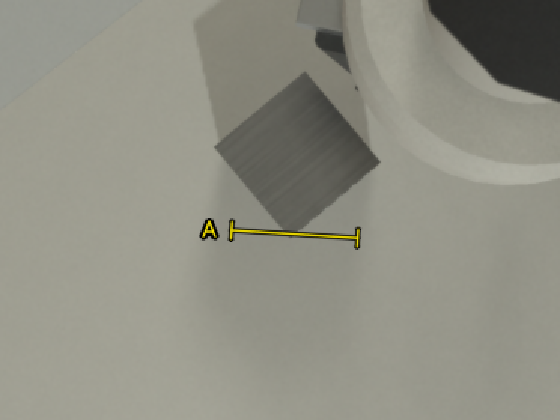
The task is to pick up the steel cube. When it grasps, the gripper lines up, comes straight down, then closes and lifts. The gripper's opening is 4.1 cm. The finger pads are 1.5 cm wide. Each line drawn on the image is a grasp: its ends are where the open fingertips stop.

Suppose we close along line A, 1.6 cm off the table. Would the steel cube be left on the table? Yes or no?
Yes
